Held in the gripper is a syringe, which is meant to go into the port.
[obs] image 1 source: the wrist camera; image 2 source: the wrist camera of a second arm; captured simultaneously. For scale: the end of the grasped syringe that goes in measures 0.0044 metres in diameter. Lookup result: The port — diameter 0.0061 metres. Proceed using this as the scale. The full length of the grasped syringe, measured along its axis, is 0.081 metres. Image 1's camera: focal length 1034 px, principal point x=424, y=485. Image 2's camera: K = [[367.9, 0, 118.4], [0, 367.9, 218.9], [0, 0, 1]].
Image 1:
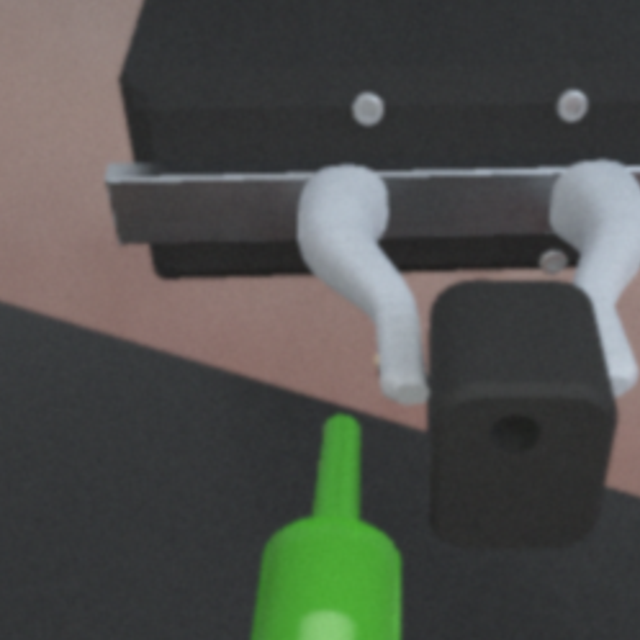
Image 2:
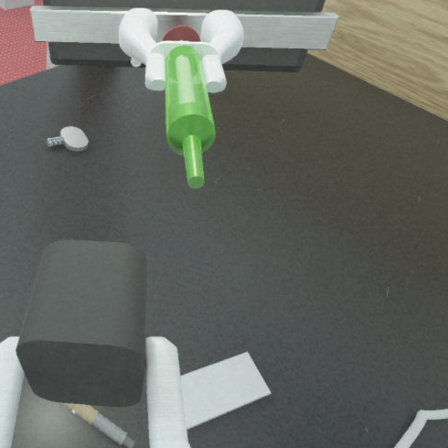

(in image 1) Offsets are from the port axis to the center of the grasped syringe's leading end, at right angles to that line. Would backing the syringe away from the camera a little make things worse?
No

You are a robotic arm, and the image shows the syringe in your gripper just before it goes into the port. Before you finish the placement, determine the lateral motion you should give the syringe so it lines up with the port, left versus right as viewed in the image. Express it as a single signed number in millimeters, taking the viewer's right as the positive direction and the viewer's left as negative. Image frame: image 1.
+19 mm
